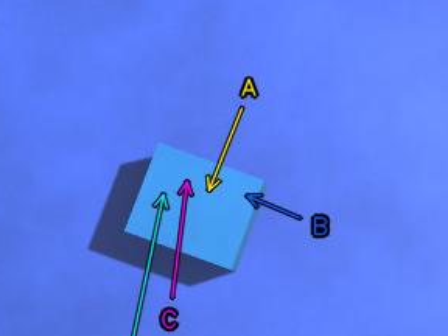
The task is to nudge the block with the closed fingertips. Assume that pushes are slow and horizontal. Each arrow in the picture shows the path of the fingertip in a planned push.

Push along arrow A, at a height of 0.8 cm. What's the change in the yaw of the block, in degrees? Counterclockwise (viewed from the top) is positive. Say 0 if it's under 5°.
0
